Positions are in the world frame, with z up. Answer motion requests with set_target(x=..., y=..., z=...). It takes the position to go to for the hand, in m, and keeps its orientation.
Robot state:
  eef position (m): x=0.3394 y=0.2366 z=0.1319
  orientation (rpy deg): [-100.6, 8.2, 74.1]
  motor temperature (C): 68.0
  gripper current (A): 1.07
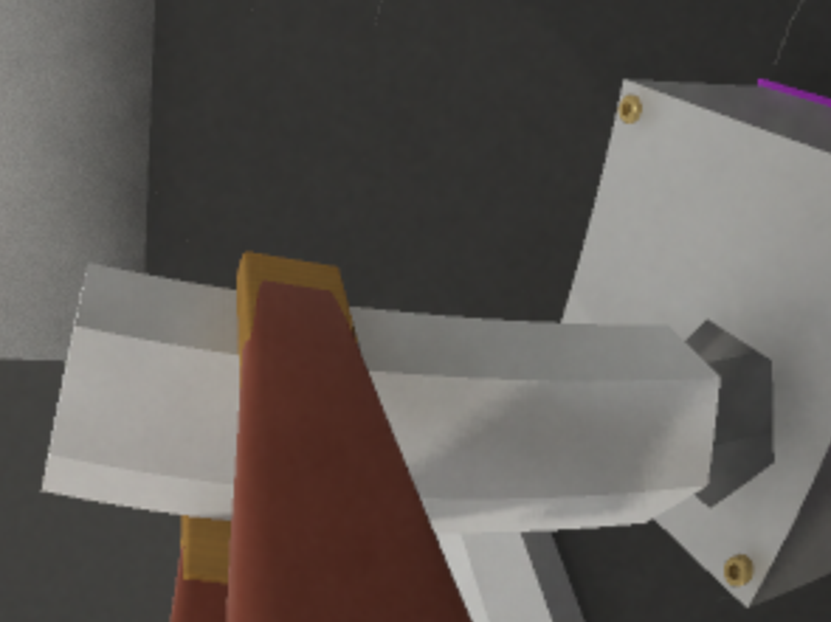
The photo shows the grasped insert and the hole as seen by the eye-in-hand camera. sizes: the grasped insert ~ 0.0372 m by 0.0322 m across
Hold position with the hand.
set_target(x=0.3394, y=0.2366, z=0.1319)
